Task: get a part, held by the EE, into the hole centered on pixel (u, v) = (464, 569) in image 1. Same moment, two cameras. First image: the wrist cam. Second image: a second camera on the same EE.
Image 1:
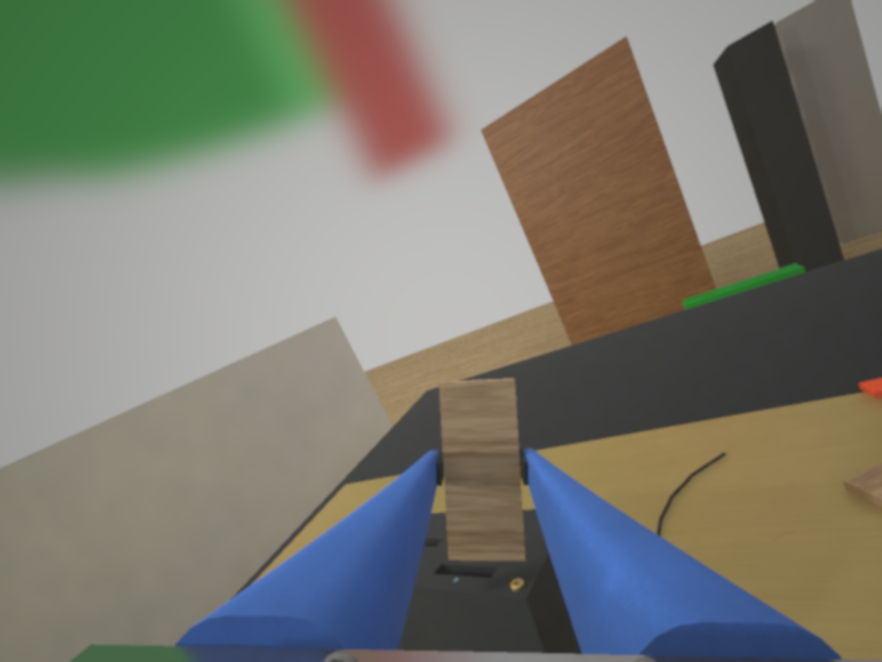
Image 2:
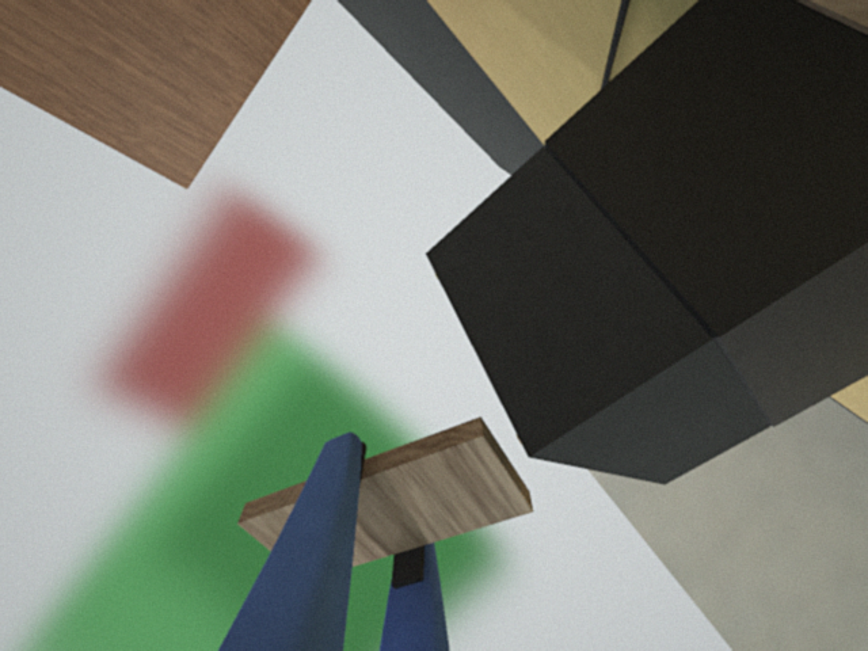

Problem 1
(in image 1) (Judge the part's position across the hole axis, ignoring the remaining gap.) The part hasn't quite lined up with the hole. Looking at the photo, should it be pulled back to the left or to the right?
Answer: It should be pulled back to the left.
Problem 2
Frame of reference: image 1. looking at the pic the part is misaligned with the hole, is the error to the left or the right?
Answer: to the right
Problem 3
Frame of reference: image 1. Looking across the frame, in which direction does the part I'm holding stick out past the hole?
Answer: To the right.
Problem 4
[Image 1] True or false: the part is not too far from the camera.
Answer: True
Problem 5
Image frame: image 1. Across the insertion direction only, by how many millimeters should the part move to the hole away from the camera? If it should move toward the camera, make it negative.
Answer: +18.2 mm
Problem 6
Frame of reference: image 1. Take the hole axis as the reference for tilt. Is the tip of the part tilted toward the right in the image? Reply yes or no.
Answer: no
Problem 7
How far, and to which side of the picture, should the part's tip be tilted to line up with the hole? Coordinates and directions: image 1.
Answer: 16.0° to the right
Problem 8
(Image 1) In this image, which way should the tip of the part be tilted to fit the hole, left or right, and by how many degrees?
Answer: Right, 16.0 degrees
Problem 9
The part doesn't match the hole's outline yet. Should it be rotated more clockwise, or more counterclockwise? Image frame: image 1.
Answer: It should be rotated more clockwise.
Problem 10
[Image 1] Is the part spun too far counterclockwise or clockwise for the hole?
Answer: Counterclockwise
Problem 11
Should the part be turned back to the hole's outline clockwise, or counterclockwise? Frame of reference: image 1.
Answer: clockwise
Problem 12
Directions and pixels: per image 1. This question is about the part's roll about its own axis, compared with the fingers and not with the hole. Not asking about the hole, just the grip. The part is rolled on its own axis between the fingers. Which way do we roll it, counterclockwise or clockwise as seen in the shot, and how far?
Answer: Counterclockwise, 2.6°
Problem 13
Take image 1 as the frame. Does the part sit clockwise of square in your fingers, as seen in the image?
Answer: Yes
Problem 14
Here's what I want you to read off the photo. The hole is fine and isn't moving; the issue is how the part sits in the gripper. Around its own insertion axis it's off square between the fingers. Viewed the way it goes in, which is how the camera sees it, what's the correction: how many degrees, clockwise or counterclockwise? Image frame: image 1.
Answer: 2.6 degrees counterclockwise
